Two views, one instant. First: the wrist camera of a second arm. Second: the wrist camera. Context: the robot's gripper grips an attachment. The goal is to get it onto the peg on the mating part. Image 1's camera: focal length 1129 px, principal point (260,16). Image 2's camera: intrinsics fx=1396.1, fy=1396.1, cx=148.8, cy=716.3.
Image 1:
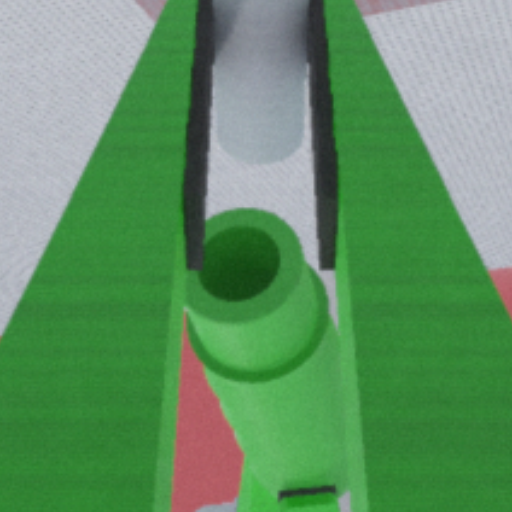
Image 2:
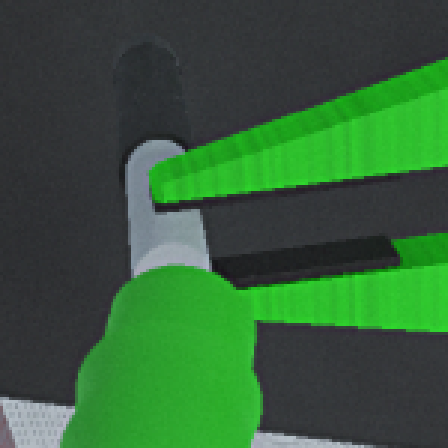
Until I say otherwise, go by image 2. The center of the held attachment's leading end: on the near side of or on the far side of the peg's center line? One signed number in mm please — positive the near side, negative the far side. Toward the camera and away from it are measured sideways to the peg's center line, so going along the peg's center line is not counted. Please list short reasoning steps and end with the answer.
Image 2: leading end at (181,330), peg at (173,283)
Image 1: leading end at (238,262), peg at (260,133)
Let g be the gap along the axis, d the offset away from image 2's camera, and s the offset to the right in image 2
s ≈ 0.4 mm
In image 2 it looks 5.7 mm out along the axis: 0.35 g + 0.94 d = 5.7
In image 1 it looks 18.1 mm out along the axis: 0.72 g + 0.01 d + 0.69 s = 18.1
Solving: g = 24.8 mm, d = -3.2 mm
Final answer: 3.2

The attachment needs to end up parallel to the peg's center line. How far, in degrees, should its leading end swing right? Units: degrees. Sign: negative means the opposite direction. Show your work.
Leading end at (181,330)
20 mm back along its center line: (163,428)
If it were straight, that would be at (190,398)
The difference has a component of 31.6 px left
At about 8.78 px/mm, that's 31.6 / 8.78 = 3.6 mm
Its tail end leans asin(3.6 / 20) = 10° that way, so its leading end points right
Final answer: -10

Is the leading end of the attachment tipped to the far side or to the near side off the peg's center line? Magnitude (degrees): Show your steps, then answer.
Leading end at (181,330)
20 mm back along its center line: (163,428)
If it were straight, that would be at (190,398)
The difference has a component of 28.1 px to the far side
At about 8.11 px/mm, that's 28.1 / 8.11 = 3.5 mm
Its tail end leans asin(3.5 / 20) = 10° that way, so its leading end points to the near side
Final answer: 10° to the near side

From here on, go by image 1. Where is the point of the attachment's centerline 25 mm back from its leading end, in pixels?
(268,342)

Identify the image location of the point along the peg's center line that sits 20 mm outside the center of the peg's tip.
(259,239)

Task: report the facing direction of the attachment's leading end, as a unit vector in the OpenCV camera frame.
[-0.17, -0.66, -0.73]

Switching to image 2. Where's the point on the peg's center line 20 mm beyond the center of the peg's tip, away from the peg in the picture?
(180,338)

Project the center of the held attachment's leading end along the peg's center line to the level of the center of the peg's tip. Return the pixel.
(173,261)

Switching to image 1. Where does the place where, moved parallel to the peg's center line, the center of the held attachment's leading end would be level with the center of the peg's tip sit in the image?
(236,134)

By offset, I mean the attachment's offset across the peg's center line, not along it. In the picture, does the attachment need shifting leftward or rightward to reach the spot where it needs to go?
It needs shifting rightward.

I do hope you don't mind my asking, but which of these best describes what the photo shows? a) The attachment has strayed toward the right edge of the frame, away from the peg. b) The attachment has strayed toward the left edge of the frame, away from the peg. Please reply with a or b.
b
